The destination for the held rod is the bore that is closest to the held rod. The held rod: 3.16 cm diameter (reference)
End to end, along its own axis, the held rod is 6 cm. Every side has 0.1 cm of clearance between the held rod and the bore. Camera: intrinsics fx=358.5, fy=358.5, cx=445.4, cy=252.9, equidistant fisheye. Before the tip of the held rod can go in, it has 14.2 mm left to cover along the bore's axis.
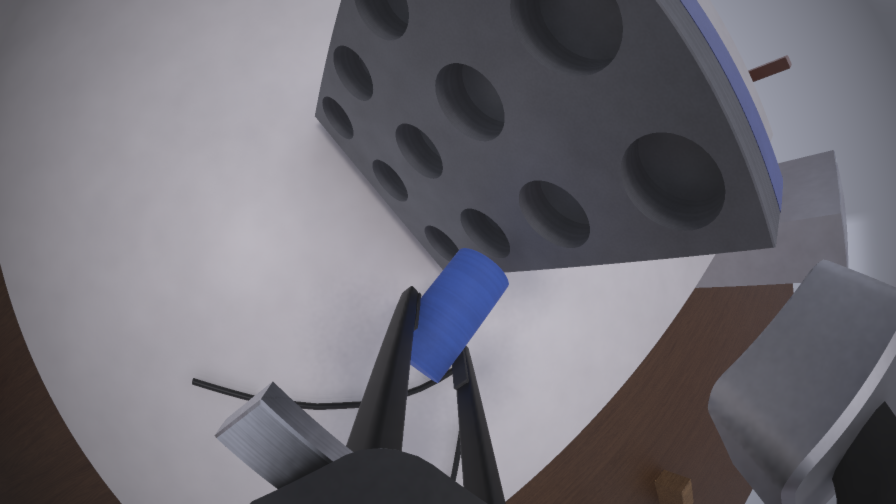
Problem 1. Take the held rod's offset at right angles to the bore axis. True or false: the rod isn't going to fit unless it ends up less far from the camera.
True

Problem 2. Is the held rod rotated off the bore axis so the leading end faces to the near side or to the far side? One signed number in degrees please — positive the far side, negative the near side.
-1

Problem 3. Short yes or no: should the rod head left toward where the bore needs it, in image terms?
Yes

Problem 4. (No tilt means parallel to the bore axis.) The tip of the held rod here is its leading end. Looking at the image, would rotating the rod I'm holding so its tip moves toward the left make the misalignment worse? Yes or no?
Yes

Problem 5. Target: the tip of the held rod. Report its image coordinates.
(482, 269)

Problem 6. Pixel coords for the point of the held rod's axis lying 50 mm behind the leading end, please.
(423, 347)

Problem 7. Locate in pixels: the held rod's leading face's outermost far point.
(474, 276)

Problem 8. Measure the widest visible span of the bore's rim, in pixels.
64 px

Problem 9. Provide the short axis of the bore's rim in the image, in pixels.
30 px

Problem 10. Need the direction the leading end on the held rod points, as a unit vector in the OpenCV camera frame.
[0.59, -0.72, 0.35]

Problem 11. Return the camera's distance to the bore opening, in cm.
18.9 cm

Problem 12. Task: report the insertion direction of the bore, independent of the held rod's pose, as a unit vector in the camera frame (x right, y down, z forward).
[0.67, -0.65, 0.36]

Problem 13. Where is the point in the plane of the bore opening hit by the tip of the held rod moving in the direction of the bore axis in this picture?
(499, 251)

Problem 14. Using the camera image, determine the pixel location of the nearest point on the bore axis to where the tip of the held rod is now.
(467, 251)
